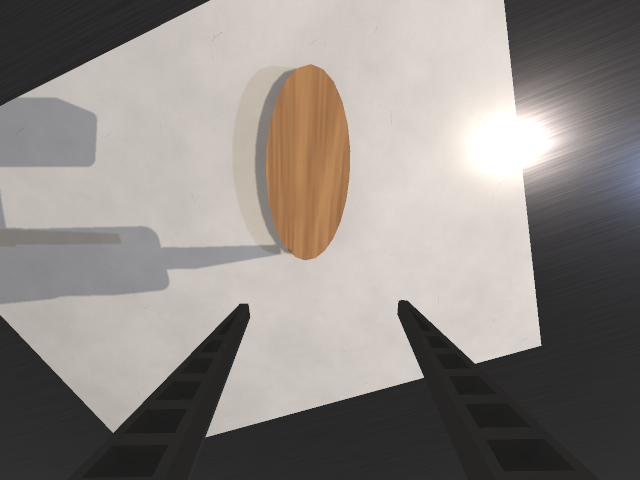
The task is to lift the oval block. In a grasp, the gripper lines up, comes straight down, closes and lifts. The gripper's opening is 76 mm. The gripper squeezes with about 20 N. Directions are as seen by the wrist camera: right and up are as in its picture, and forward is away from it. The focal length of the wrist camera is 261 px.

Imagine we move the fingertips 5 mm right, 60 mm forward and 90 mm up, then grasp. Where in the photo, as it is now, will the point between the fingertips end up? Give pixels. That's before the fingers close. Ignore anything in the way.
(328, 166)

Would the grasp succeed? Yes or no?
No

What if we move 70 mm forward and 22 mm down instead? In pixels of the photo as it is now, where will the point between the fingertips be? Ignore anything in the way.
(322, 313)

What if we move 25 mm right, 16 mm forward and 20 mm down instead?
(367, 336)

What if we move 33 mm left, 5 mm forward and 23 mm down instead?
(260, 348)

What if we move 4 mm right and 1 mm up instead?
(330, 305)
